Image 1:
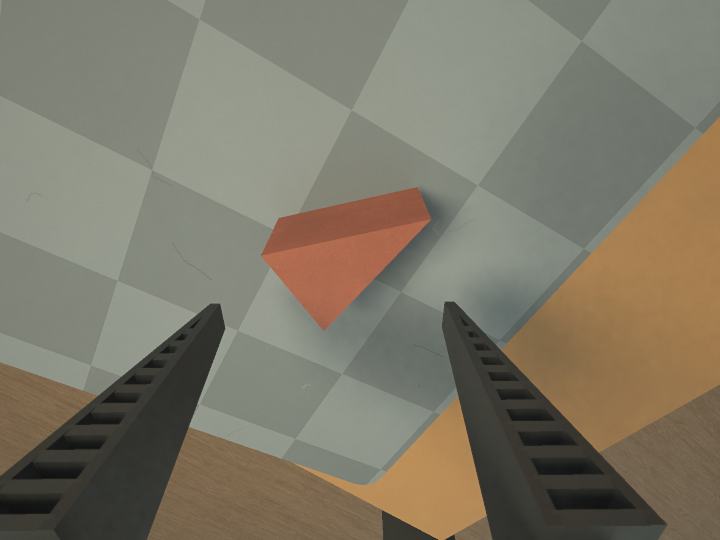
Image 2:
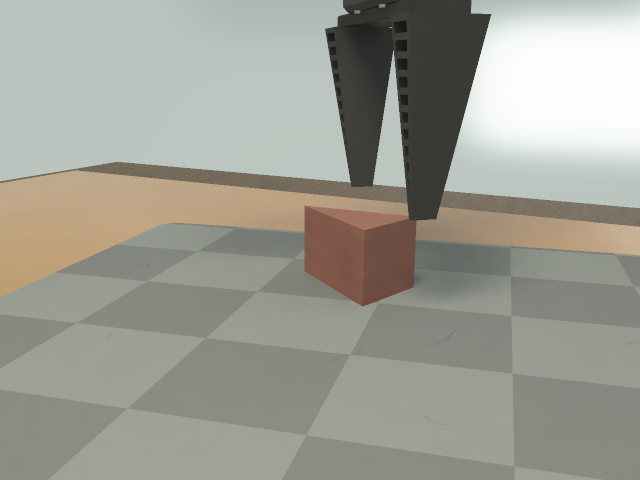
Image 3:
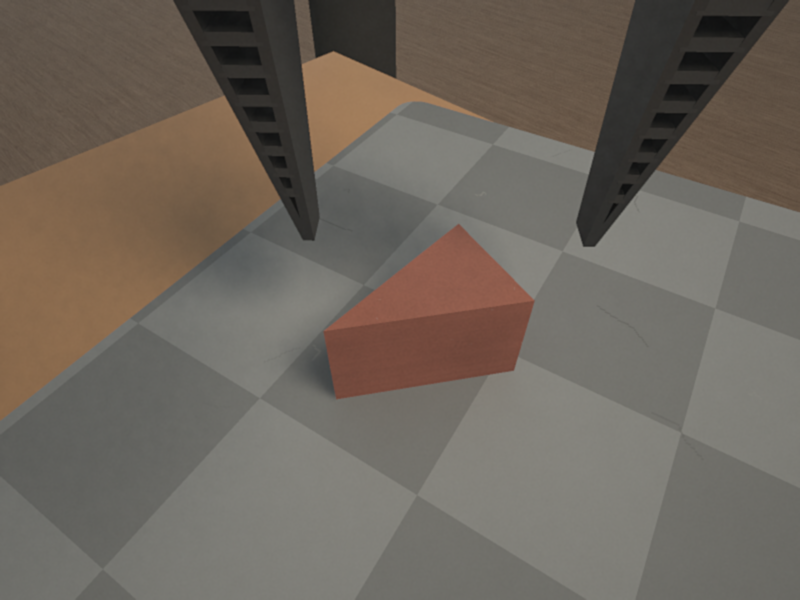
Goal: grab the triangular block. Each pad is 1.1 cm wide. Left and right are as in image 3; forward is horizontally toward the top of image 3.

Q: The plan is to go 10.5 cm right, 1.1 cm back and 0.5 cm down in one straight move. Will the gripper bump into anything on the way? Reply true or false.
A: false
